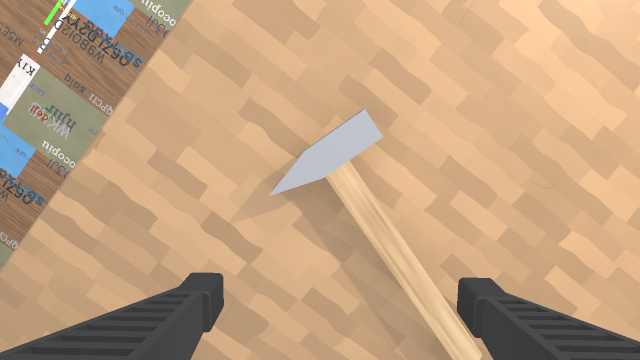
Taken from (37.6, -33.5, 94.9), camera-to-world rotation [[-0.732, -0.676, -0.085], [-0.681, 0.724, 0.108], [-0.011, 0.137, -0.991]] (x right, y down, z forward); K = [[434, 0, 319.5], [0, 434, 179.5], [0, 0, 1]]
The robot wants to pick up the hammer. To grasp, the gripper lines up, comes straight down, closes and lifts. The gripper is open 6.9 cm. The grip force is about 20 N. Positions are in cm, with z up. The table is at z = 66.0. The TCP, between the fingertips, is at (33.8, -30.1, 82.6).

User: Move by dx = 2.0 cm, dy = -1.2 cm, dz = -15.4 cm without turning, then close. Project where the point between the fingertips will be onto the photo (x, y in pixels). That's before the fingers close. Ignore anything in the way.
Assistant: (322, 164)

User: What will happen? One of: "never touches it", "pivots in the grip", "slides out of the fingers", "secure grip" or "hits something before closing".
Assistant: secure grip

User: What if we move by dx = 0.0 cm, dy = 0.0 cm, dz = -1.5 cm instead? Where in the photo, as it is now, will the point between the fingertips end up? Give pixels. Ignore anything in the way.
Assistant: (338, 275)

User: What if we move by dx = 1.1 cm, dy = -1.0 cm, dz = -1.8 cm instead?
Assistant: (335, 229)

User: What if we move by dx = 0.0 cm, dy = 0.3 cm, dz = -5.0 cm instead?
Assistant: (329, 250)

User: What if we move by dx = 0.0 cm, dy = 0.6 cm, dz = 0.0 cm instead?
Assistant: (327, 306)

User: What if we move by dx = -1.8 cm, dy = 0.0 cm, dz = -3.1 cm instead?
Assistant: (372, 291)
